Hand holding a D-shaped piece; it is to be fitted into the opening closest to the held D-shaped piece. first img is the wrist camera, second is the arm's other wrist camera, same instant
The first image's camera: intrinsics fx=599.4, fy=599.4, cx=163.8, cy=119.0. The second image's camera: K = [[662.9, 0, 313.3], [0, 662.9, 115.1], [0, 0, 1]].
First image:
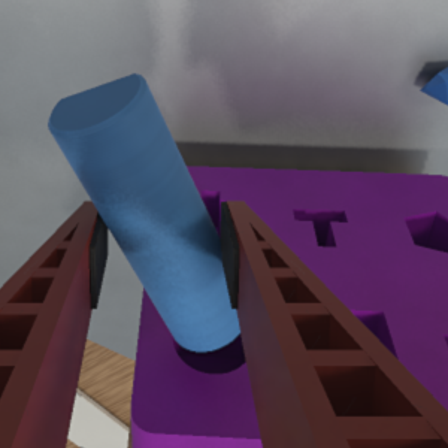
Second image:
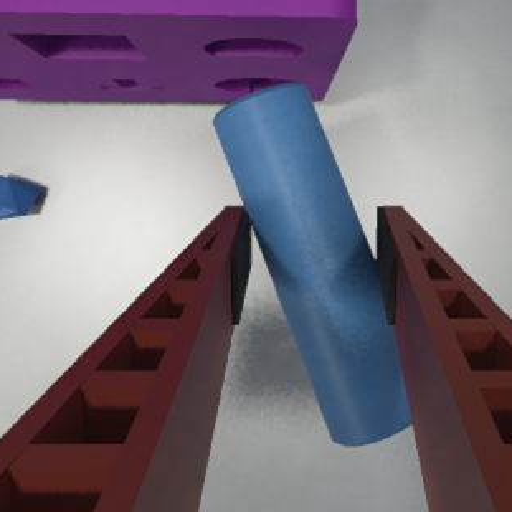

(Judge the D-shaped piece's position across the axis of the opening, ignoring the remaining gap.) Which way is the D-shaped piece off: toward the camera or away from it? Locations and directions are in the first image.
Toward the camera, 2.2 mm.
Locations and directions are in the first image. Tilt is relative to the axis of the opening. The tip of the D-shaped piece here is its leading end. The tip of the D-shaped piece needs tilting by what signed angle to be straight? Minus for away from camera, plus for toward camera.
+3°
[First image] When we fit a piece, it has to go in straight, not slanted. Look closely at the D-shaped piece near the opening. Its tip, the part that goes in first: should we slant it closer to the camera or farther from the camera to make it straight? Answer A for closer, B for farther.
A
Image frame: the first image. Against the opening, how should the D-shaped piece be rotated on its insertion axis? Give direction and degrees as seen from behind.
Clockwise 3°
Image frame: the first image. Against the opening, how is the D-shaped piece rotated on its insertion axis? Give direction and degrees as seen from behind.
Anticlockwise 3°
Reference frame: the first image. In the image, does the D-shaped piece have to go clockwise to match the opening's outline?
Yes.
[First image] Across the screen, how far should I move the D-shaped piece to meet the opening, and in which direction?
1.0 mm to the right
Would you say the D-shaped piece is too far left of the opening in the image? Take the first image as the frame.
Yes
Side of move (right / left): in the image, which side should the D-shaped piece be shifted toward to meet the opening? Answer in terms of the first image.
Right
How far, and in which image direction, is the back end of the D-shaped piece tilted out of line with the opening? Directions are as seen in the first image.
21° to the left
